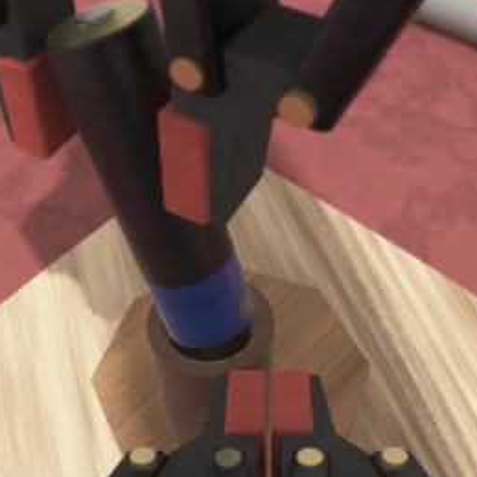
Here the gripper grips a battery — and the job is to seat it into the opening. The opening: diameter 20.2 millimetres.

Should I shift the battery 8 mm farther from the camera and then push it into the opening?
No. Tilt the battery's tail end 12° right and 10° closer to the camera, pivoting on its tip. Then make that move, and slide it straight in.
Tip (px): (209, 315)
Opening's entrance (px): (209, 321)
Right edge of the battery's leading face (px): (253, 304)
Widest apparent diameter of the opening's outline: 90 px
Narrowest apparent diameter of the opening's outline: 73 px
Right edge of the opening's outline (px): (254, 317)
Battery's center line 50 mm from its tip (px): (127, 102)
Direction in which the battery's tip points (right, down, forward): [0.22, 0.70, 0.68]
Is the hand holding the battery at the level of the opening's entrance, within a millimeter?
No
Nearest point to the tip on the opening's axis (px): (206, 285)
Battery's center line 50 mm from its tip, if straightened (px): (193, 120)
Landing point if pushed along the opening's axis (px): (213, 350)
